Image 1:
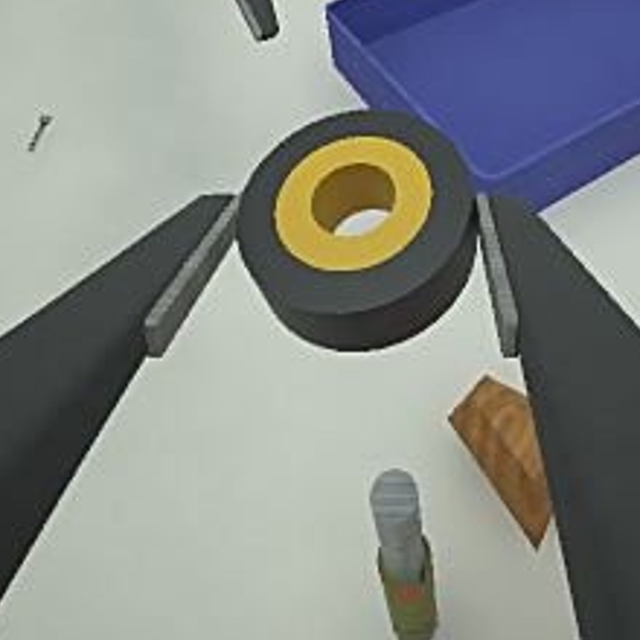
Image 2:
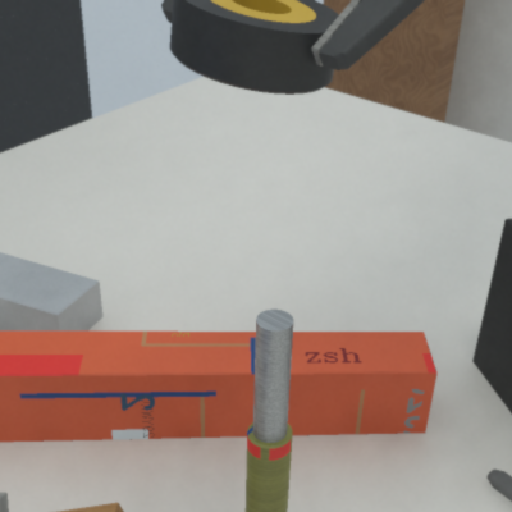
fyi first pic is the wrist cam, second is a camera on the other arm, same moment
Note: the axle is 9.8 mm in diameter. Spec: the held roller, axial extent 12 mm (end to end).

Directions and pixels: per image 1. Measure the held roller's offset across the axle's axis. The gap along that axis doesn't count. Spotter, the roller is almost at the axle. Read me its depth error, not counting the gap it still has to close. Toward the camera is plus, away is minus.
-10 mm

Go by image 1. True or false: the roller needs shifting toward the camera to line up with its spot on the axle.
True

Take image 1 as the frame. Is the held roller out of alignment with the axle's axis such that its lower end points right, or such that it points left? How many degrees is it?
Right, 6°

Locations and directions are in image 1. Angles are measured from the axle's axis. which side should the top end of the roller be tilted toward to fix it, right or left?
right

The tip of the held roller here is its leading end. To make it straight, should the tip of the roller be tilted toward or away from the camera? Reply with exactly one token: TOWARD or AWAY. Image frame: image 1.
TOWARD

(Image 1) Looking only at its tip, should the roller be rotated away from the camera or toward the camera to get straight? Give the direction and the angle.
Toward the camera, 4°

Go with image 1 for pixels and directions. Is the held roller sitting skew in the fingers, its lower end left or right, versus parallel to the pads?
Right
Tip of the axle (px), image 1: x=393, y=495
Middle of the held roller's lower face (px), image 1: x=368, y=243
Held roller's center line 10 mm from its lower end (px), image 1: x=355, y=206
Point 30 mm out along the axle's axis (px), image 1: x=383, y=432
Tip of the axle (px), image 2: x=275, y=319
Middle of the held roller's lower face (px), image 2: x=252, y=64
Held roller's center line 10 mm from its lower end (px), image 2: x=259, y=13
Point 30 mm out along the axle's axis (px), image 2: x=279, y=218
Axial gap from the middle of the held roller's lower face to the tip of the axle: 0.069 m
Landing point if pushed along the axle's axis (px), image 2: x=246, y=337
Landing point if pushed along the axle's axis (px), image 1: x=396, y=439
